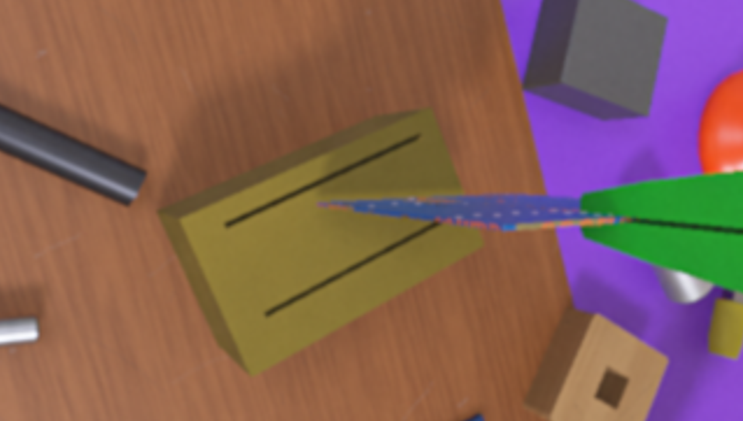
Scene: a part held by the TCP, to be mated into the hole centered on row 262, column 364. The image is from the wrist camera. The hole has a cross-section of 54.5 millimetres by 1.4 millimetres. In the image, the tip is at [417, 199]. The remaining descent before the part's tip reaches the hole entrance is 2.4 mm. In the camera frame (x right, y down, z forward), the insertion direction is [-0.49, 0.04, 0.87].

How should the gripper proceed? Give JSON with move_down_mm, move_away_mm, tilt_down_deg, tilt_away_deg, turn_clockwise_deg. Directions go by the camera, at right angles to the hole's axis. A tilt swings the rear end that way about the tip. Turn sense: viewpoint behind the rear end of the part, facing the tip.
{"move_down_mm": 17.8, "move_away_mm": -10.3, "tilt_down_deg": 0, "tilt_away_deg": 0, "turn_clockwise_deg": -22}
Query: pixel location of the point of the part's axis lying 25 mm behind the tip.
[464, 203]
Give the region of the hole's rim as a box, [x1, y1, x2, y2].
[267, 214, 450, 316]
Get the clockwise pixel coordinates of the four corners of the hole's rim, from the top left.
[267, 310], [448, 214], [450, 219], [269, 316]
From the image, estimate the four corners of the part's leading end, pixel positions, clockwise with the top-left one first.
[321, 202], [502, 193], [502, 197], [321, 205]
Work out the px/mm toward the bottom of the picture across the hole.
4.0
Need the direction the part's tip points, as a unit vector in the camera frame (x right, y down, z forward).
[-0.49, 0.04, 0.87]
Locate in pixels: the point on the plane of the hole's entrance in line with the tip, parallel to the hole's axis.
[413, 199]
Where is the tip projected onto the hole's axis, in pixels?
[368, 263]
